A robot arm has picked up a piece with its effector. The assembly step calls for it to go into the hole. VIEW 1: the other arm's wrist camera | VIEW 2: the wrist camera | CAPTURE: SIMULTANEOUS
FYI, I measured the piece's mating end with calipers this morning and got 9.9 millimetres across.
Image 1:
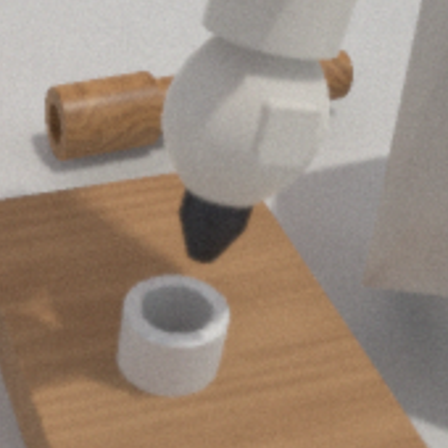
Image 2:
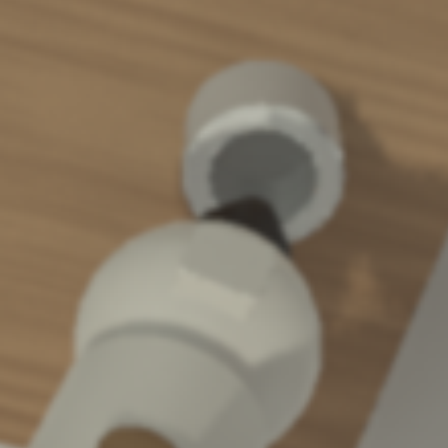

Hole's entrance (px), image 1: [176, 308]
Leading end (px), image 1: [200, 257]
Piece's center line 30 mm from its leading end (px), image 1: [268, 39]
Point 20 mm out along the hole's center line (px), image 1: [196, 198]
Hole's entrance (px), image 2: [263, 179]
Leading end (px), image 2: [255, 213]
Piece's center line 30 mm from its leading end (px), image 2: [164, 416]
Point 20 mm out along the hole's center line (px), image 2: [265, 280]
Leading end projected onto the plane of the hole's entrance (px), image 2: [254, 160]
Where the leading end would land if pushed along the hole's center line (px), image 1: [189, 314]
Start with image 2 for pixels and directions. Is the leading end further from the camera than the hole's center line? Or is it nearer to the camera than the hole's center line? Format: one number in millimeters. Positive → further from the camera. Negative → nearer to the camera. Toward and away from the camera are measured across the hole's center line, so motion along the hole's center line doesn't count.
-2.2
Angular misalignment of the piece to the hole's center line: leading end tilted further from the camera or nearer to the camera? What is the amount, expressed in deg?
Nearer, 6.2 deg
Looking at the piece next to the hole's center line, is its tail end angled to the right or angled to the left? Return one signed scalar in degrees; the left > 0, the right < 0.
15.3
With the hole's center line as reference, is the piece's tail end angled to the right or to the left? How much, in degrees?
Left, 15.3 deg
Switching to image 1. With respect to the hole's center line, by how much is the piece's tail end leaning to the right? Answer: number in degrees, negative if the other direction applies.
6.3
